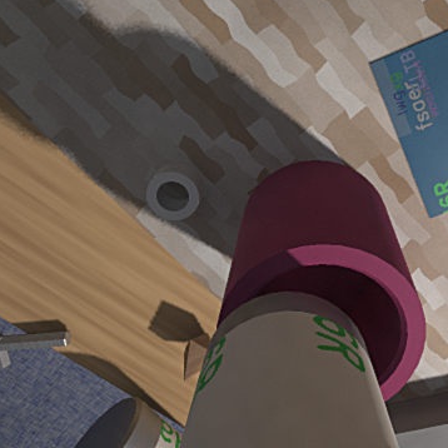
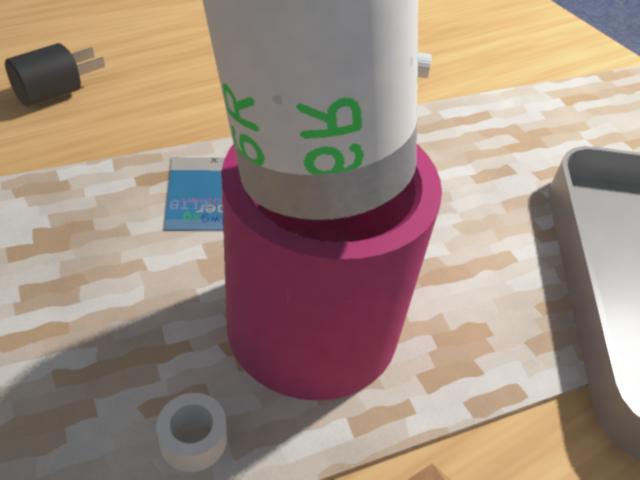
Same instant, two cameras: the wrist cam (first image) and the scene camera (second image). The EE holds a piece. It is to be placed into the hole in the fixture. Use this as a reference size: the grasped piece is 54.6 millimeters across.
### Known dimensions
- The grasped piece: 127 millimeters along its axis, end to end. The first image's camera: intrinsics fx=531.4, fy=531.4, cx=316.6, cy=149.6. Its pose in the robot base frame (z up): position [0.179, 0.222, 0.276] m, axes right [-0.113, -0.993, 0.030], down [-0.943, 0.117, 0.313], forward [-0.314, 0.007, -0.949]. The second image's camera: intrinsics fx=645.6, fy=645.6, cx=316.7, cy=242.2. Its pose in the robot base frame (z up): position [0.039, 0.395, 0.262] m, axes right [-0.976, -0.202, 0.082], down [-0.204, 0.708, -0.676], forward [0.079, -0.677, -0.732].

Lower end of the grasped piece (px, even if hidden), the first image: [286, 367]
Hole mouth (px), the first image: [321, 338]
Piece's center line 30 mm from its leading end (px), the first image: [288, 424]
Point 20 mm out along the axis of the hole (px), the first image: [324, 378]
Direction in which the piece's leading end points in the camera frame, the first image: [-0.07, -0.12, 0.99]
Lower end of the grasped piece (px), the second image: [328, 168]
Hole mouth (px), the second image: [332, 175]
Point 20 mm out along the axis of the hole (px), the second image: [338, 128]
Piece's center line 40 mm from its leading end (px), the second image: [315, 47]
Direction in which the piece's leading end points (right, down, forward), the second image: [0.10, 0.75, 0.66]
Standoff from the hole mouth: 13.5 mm
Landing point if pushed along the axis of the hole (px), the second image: [324, 199]
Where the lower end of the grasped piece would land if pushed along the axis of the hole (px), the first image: [287, 341]
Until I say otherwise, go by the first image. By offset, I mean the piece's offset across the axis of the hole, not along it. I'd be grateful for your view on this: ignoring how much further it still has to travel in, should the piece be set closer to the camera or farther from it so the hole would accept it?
closer
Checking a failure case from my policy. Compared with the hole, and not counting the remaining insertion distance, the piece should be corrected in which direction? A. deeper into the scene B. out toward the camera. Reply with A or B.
B
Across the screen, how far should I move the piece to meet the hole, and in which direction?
12.2 mm to the right
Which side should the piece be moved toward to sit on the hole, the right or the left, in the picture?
right
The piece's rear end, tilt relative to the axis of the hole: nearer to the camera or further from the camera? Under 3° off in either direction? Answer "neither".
Nearer
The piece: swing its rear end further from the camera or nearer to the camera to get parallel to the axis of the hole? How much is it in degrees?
Further, 12°
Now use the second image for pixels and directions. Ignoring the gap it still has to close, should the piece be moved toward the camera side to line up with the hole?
No
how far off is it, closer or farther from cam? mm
closer, 12.1 mm
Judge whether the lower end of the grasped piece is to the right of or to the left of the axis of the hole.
Left
